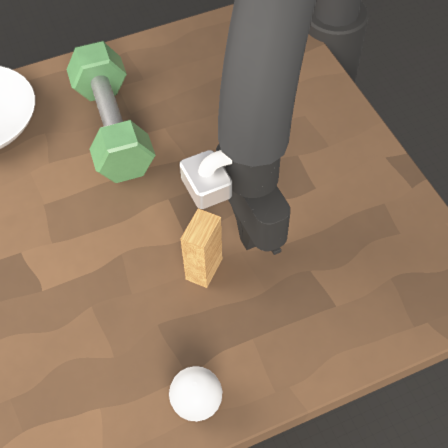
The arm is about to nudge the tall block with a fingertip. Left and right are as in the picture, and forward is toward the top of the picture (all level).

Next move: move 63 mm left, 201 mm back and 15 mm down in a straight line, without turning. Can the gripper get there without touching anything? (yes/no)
no
